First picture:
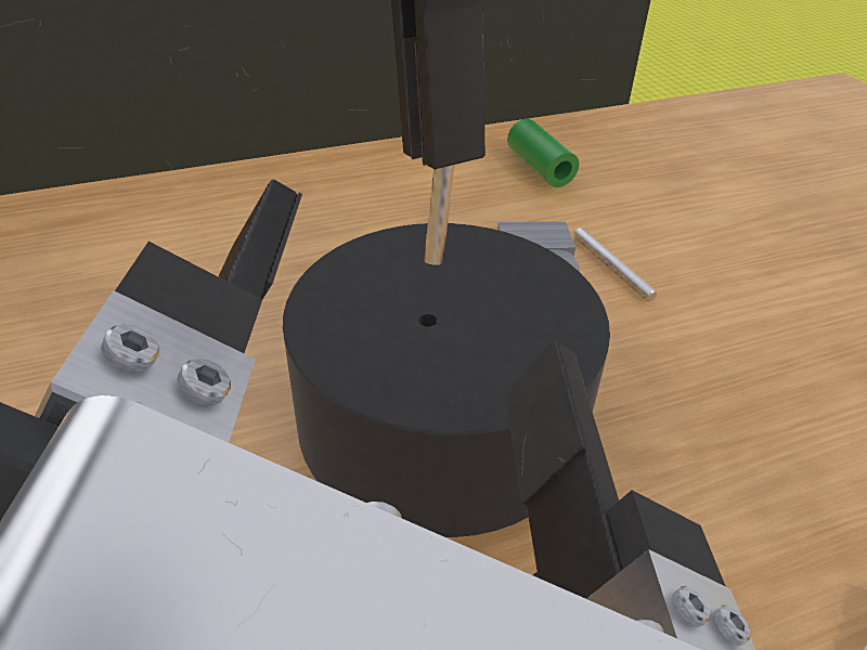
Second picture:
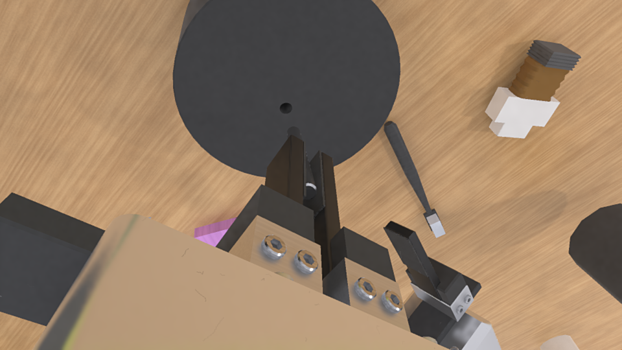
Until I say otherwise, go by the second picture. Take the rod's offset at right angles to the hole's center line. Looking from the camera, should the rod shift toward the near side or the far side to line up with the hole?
Far side
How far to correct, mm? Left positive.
0.9 mm
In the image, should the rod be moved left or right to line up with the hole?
Left
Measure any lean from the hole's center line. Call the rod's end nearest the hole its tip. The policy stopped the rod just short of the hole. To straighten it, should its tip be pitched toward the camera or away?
Its tip should be pitched toward the camera.
